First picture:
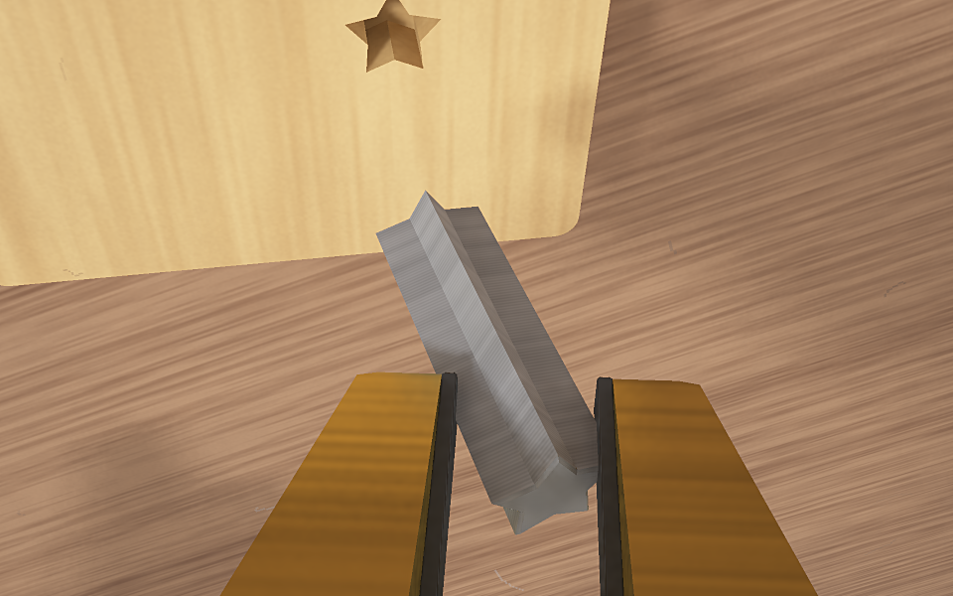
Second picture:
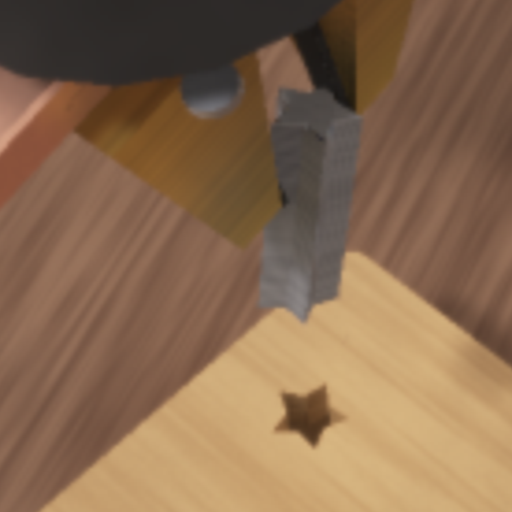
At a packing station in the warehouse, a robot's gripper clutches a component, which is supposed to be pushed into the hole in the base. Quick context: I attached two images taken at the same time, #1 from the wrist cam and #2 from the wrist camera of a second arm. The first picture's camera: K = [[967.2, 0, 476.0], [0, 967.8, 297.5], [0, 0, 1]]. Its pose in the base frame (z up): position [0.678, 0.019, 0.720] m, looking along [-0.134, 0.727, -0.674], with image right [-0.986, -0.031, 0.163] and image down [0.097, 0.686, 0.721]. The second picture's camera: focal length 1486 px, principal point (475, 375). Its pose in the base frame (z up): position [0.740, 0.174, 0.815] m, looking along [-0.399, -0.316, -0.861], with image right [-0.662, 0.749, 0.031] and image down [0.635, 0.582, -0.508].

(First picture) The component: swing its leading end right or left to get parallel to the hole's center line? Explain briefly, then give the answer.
Leading end at (427, 230)
30 mm back along its center line: (541, 465)
If it were straight, that would be at (474, 478)
The difference has a component of 67.8 px right
At about 12.15 px/mm, that's 67.8 / 12.15 = 5.6 mm
Its back end leans asin(5.6 / 30) = 11° that way, so its leading end points left
So: Right
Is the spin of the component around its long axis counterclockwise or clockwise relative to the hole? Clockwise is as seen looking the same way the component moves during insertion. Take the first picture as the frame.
Counterclockwise
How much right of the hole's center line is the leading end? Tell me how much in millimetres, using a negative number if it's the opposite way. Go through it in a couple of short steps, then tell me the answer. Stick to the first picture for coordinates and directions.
Leading end at (427, 230), hole at (393, 35)
Gap along the axis ≈ 35.1 mm
Pushed straight in, it lands at (391, 43)
Its miss has a component of 3.3 px left
Scale that way ≈ 7.91 px/mm
Offset = 3.3 / 7.91 = 0.4 mm
So: -0.4
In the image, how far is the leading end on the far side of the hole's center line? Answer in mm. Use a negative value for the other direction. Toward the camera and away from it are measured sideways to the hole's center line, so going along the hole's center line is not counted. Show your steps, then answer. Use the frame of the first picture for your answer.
The first picture: leading end at (427, 230), hole at (393, 35)
The second picture: leading end at (295, 294), hole at (308, 415)
Let g be the gap along the axis, d the offset away from the first picture's camera, and s the offset to the right in the first picture
s ≈ -0.4 mm
In the first picture it looks 19.5 mm out along the axis: 0.53 g + 0.85 d = 19.5
In the second picture it looks 16.3 mm out along the axis: 0.49 g - 0.6 d + 0.63 s = 16.3
Solving: g = 35.1 mm, d = 1.1 mm
So: +1.1
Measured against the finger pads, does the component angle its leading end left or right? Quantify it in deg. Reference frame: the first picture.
23° left
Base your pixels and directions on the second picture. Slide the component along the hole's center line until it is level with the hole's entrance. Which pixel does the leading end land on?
(312, 420)
